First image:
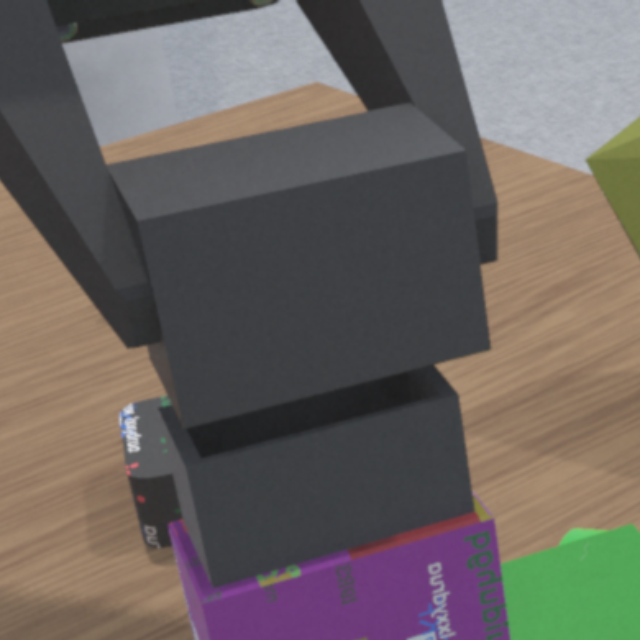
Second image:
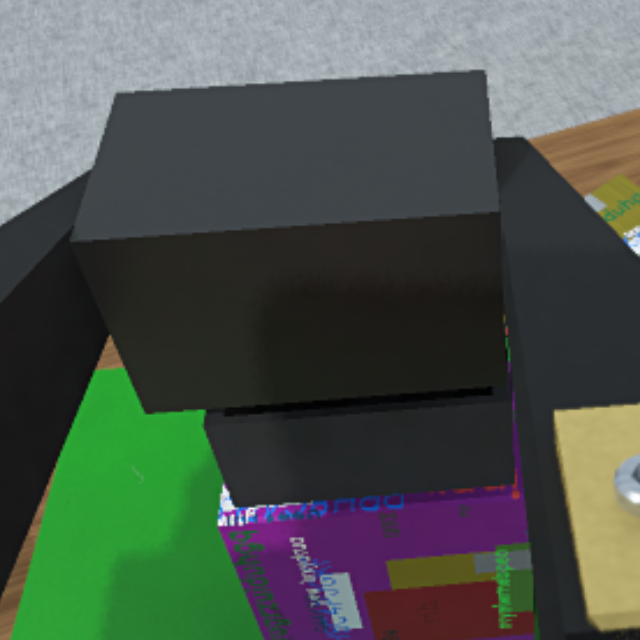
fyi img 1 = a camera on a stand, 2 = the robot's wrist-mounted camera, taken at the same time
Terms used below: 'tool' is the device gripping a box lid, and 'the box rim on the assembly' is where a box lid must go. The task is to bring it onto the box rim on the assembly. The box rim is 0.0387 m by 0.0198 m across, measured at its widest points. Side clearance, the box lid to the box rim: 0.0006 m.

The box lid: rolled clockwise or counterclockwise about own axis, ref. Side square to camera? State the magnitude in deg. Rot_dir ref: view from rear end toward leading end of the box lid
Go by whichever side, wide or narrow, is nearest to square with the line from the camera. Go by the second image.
12° clockwise
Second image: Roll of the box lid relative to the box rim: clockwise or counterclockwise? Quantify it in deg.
0°
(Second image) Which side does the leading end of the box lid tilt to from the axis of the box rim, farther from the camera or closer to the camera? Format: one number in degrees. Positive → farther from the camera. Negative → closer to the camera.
0
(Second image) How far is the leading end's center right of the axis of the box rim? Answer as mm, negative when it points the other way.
-2.8
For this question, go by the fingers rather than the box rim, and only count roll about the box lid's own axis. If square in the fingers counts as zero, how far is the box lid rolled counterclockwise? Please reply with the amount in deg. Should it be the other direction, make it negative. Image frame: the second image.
0
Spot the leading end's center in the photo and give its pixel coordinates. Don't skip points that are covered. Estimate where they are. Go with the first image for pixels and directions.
(319, 356)
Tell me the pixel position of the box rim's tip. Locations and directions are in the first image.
(307, 401)
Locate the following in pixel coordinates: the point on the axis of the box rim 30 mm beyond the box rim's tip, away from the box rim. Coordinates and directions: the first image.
(271, 204)
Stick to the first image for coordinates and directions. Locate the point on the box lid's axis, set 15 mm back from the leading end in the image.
(302, 258)
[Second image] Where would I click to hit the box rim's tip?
(360, 351)
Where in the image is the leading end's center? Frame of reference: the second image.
(332, 323)
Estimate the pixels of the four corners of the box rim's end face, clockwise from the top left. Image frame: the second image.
(221, 305), (501, 284), (512, 401), (202, 426)
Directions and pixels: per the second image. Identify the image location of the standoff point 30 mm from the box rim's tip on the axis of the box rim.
(329, 185)
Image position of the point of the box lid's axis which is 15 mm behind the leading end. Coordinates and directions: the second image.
(315, 241)
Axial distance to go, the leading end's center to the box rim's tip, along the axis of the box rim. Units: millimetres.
6.3 mm
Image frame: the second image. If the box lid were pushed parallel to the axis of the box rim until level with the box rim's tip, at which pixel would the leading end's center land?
(339, 354)
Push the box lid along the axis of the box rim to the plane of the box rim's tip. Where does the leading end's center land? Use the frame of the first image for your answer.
(326, 395)
